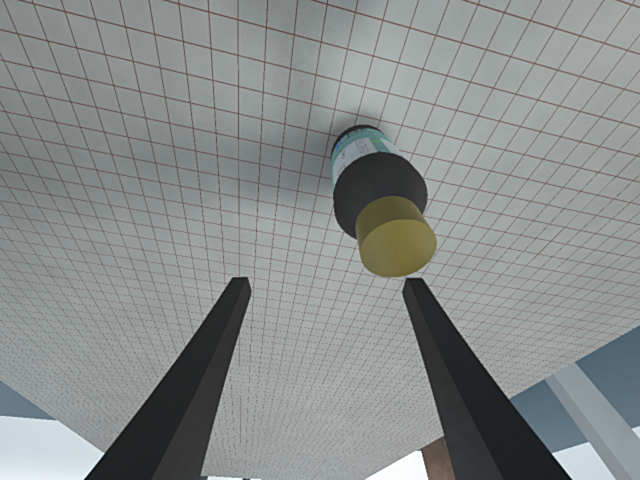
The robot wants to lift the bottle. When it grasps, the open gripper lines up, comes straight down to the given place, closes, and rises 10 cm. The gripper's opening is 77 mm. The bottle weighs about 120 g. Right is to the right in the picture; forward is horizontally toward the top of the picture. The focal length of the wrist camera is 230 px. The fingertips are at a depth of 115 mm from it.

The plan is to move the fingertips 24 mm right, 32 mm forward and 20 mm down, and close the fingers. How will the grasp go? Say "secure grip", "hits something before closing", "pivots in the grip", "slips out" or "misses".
secure grip
